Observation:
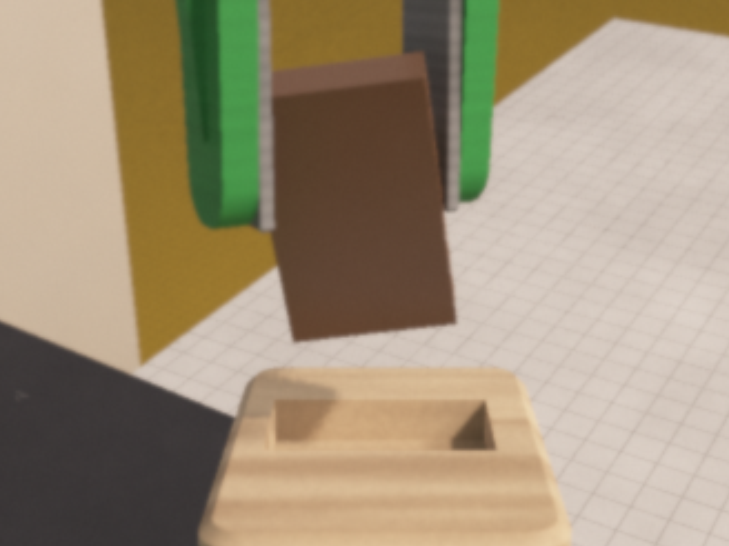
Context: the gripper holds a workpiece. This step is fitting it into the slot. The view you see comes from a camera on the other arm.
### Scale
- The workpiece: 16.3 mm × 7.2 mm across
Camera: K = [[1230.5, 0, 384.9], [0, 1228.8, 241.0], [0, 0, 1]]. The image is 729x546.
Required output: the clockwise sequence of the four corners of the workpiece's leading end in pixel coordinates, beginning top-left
(298, 306), (454, 288), (457, 324), (292, 343)
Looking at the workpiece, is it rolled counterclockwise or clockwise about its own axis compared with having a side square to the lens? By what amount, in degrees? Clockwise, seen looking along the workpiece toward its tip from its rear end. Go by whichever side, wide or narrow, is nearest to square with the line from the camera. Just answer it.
6° clockwise
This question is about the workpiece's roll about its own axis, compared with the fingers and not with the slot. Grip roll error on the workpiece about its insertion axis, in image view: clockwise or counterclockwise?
clockwise
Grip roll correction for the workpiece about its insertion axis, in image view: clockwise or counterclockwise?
counterclockwise
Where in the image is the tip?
(375, 315)
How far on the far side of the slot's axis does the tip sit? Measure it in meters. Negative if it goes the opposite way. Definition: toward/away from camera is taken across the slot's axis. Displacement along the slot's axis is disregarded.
-0.0054
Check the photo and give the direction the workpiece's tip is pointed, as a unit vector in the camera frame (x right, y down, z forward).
[0.14, 0.88, 0.45]
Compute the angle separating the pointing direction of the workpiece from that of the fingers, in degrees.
16
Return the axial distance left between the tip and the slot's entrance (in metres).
0.0137
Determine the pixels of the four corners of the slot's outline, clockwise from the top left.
(274, 399), (485, 399), (496, 450), (262, 450)
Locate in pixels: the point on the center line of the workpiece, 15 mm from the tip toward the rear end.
(352, 180)
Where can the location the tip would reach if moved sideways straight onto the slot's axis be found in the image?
(379, 300)
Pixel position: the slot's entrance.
(379, 423)
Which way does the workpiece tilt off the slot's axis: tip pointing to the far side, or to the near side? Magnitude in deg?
14° to the far side
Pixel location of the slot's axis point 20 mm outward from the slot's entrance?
(379, 242)
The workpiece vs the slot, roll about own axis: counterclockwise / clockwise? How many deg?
2° clockwise
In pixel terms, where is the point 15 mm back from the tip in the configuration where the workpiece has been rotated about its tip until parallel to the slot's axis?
(375, 168)
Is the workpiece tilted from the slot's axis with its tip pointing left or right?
Right
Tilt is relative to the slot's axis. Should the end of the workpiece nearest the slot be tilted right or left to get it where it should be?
left
